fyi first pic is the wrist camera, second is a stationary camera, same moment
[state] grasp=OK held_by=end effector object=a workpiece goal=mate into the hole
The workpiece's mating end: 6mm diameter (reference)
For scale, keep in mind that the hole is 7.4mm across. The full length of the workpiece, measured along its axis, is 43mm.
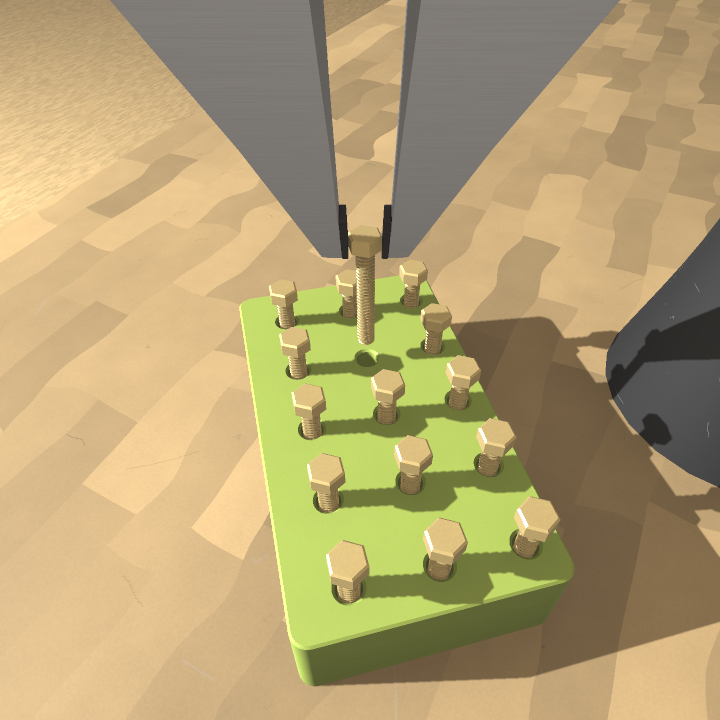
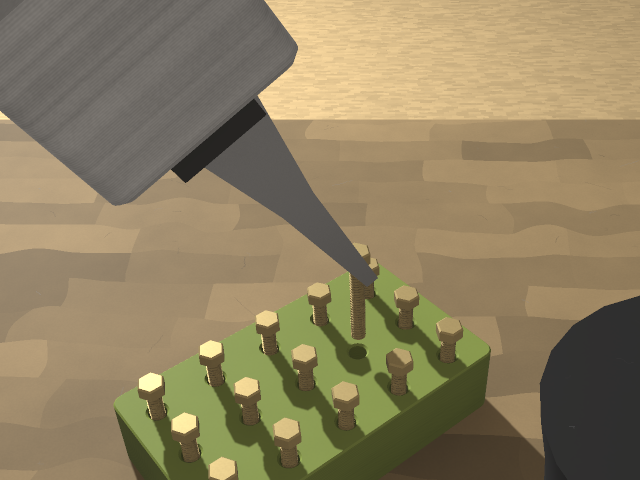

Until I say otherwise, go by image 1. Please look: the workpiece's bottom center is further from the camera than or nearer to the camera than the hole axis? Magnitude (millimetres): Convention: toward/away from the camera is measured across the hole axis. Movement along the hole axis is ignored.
Further, 0.5 mm

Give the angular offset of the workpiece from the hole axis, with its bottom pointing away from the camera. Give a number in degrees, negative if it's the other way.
0

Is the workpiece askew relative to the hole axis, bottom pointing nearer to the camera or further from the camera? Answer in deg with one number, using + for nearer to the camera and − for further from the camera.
0
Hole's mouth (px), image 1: (366, 357)
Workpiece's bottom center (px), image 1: (366, 339)
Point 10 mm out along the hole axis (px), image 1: (367, 337)
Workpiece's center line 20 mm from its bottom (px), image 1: (365, 294)
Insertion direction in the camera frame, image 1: [0.00, 0.70, 0.72]
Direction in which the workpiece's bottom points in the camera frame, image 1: [0.01, 0.70, 0.72]
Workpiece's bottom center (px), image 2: (358, 335)
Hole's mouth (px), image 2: (357, 351)
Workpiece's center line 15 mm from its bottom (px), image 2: (357, 307)
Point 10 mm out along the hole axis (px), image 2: (357, 333)
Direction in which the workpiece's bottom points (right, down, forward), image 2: [0.04, 0.79, 0.61]
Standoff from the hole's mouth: 8.6 mm
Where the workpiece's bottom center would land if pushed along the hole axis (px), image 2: (358, 350)
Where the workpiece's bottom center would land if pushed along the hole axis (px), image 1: (366, 356)
